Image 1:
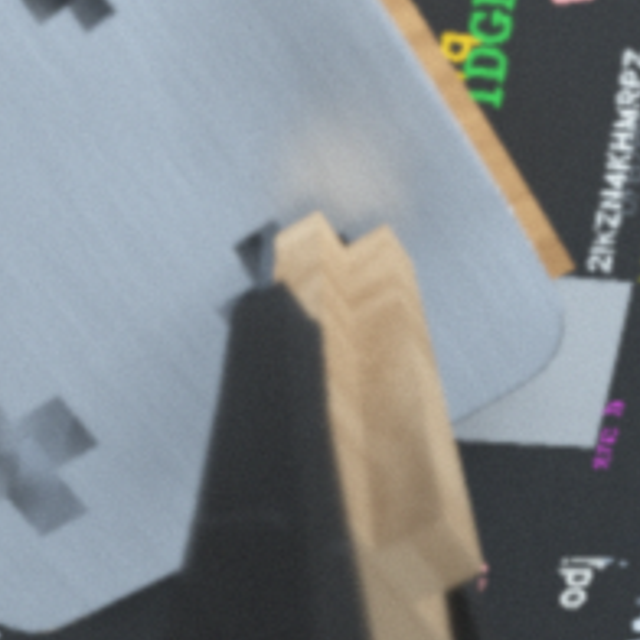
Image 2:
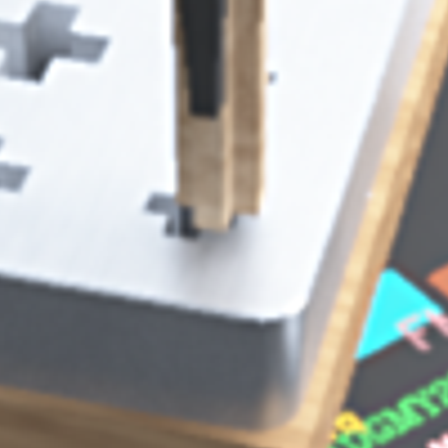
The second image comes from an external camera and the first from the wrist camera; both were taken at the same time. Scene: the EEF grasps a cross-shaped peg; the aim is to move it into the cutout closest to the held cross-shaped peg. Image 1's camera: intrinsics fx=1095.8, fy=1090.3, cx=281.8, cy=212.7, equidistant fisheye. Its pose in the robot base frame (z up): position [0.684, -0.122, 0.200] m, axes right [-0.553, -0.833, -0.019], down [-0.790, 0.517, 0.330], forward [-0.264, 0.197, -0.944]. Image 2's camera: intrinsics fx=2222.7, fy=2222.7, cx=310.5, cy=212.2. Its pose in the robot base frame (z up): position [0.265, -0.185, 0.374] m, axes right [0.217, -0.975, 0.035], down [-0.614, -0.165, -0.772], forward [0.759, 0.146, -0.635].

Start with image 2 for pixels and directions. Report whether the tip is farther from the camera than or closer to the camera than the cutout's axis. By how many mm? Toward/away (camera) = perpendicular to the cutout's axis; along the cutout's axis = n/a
1.9 mm closer
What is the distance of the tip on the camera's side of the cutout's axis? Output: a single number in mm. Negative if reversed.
1.9
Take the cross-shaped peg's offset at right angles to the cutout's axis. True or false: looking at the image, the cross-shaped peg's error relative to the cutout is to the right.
True
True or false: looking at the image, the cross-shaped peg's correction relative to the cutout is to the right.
False
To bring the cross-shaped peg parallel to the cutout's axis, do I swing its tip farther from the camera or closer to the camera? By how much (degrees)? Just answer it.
1 degree closer
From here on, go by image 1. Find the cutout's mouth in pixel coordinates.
(294, 292)
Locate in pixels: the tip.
(337, 279)
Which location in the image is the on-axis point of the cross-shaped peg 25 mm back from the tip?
(343, 367)
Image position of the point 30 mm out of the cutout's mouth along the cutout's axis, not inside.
(291, 396)
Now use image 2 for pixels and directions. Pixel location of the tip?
(221, 201)
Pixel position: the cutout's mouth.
(191, 208)
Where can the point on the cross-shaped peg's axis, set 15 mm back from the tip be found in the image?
(221, 148)
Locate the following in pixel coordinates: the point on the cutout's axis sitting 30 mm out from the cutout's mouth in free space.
(191, 99)
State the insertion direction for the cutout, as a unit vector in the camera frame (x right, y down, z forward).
[-0.04, 0.77, 0.63]
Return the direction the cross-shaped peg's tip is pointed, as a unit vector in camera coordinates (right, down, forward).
[-0.02, 0.76, 0.65]
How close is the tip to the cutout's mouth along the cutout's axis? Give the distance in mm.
3.6 mm
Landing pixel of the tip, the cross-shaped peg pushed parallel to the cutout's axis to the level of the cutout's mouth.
(220, 213)
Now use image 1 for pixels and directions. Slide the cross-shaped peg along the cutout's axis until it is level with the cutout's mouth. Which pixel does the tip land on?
(336, 269)
